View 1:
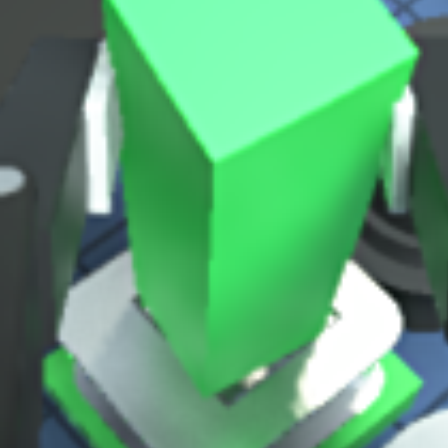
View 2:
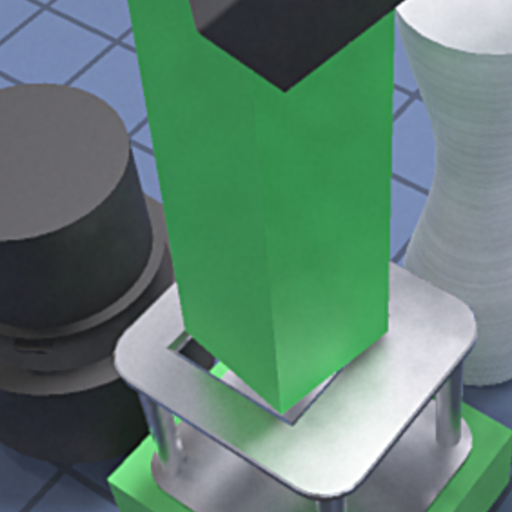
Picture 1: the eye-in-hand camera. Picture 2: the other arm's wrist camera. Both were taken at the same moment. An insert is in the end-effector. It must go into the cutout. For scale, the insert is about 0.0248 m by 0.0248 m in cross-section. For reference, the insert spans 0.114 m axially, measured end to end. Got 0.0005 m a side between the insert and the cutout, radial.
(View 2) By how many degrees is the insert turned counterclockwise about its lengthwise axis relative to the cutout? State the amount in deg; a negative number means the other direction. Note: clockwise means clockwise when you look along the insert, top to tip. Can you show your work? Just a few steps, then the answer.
Across its tip, its midline runs from [231, 371] to [338, 292]
Matched to the cutout, that would run from [240, 377] to [330, 286]
So it's rolled about 9° clockwise
=> -9

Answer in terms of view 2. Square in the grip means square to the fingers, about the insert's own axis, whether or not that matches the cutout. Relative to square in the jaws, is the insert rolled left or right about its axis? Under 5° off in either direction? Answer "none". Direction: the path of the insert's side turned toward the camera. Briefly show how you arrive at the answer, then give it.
Across its tip, its midline runs from [231, 371] to [338, 292]
Square in the fingers, that would run from [215, 344] to [356, 317]
So it's rolled about 31° right
=> right

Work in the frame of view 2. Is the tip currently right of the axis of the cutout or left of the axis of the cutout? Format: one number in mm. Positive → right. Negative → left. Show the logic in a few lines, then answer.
Tip at [286, 330], cutout at [278, 331]
Gap along the axis ≈ 1.9 mm
Pushed straight in, it lands at [287, 337]
Its miss has a component of 7.6 px right
Scale that way ≈ 5.78 px/mm
Offset = 7.6 / 5.78 = 1.3 mm
=> 1.3

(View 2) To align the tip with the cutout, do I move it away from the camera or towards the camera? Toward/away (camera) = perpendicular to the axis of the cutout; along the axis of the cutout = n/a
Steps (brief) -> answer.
View 2: tip at [286, 330], cutout at [278, 331]
View 1: tip at [229, 312], cutout at [237, 309]
Let g be the gap along the axis, d the offset away from view 2's camera, and s the offset to the right in view 2
s ≈ 1.3 mm
In view 2 it looks 0.0 mm out along the axis: 0.59 g + 0.81 d = 0.0
In view 1 it looks -1.5 mm across the axis (right is positive): 1.0 d - 0.08 s = -1.5
Solving: g = 1.9 mm, d = -1.4 mm
=> away

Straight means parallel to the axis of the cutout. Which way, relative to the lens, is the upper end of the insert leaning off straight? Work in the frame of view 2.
Away from the lens

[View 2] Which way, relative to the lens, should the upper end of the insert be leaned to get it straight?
Toward the lens

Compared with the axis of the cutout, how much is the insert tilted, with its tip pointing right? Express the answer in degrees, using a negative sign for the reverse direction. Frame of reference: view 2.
-2

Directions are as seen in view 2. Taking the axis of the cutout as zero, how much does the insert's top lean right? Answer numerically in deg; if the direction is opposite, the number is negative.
2
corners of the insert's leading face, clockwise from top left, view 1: [135, 288], [252, 228], [324, 333], [203, 399]
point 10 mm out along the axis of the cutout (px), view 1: [237, 291]
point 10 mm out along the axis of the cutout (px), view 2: [273, 297]
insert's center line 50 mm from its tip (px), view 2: [270, 113]
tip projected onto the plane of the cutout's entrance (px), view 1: [229, 315]

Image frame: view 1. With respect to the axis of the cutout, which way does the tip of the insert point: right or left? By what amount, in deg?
left, 2°

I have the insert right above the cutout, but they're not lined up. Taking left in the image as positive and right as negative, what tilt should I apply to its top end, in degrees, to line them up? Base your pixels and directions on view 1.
2°
